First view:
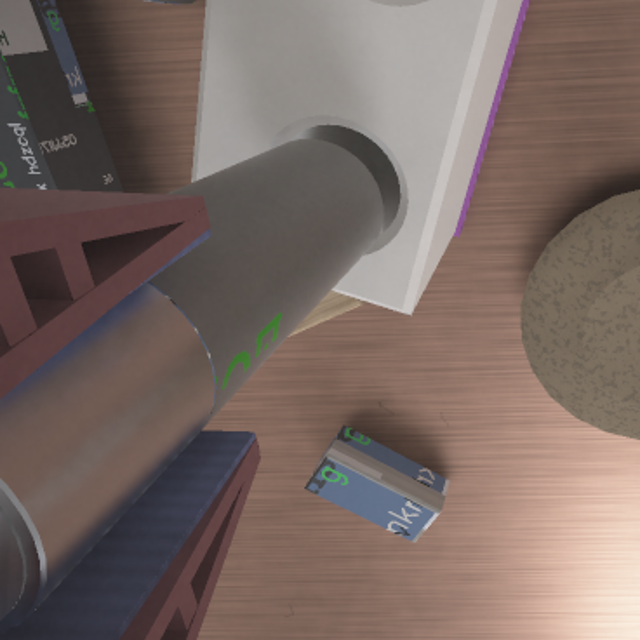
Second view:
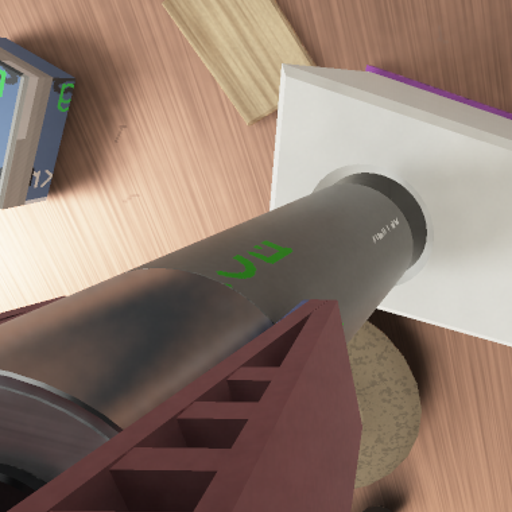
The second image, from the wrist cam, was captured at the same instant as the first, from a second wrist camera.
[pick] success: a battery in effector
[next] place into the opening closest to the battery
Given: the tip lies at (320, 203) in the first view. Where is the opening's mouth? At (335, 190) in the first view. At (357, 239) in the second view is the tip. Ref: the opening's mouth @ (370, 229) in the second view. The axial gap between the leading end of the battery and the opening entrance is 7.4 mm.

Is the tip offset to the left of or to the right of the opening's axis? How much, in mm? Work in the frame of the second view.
0.0 mm
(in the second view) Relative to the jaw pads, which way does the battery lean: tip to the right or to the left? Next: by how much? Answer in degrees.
2.1 degrees left
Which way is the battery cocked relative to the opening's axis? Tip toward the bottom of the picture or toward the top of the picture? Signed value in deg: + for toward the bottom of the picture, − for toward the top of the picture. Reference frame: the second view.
0.2
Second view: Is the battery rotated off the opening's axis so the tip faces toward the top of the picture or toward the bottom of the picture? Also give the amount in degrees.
0.2 degrees down
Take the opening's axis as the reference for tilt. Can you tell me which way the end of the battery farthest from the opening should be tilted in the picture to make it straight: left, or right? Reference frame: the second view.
Left
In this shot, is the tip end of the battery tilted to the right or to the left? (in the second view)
It's tilted to the left.
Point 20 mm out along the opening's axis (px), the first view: (285, 231)
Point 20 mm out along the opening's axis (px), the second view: (329, 257)
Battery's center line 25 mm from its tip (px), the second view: (300, 283)
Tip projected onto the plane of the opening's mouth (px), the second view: (371, 230)
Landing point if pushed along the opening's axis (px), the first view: (336, 190)
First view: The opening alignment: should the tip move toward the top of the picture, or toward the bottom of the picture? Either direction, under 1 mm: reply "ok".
ok
